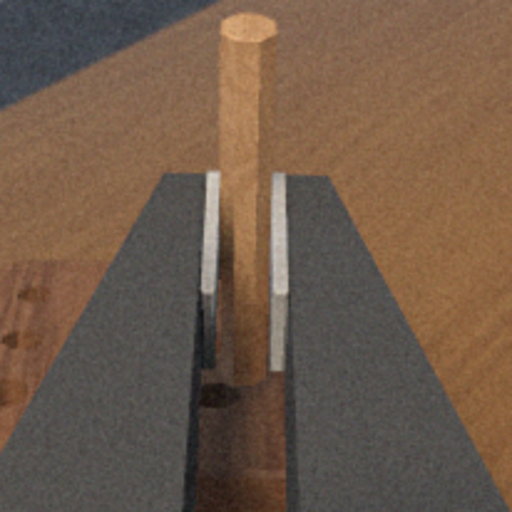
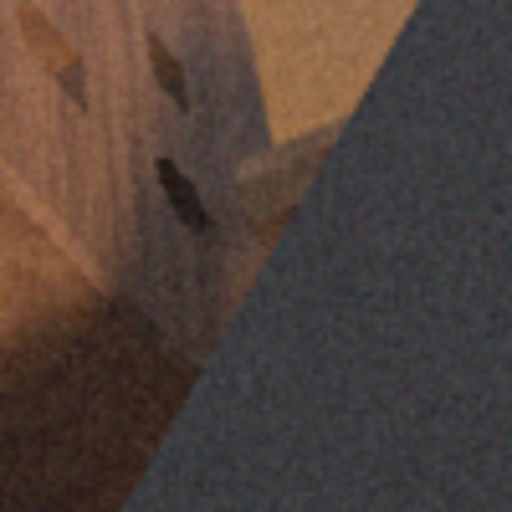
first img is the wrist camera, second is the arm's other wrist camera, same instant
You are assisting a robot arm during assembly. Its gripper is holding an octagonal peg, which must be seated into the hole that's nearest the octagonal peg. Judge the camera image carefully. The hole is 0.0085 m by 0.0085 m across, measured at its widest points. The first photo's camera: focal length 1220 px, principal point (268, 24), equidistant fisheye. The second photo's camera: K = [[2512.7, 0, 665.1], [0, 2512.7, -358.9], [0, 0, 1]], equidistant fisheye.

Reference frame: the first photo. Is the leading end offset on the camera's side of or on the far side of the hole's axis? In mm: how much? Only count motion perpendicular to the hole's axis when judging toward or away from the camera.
far side, 1.1 mm

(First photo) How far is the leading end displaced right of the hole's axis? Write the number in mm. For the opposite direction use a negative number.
4.9

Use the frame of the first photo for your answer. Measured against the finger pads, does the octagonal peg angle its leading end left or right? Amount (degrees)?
0°

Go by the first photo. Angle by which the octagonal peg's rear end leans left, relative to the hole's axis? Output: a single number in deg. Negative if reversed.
0

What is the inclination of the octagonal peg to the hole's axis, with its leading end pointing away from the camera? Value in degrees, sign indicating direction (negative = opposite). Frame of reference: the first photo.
14

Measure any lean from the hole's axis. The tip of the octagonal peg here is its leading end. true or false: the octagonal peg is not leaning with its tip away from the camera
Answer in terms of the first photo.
false

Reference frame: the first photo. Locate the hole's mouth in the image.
(215, 395)

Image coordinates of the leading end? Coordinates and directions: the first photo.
(242, 371)

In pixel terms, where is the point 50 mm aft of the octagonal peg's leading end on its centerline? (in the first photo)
(246, 141)

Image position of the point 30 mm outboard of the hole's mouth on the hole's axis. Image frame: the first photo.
(216, 245)

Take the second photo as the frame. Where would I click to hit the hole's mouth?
(187, 202)

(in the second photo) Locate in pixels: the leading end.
(263, 207)

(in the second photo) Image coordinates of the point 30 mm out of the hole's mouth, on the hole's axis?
(492, 13)

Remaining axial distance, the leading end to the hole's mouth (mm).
4.5 mm

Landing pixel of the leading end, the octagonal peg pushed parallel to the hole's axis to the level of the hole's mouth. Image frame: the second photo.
(219, 234)

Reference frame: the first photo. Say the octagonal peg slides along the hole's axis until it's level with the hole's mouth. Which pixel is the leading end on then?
(242, 392)
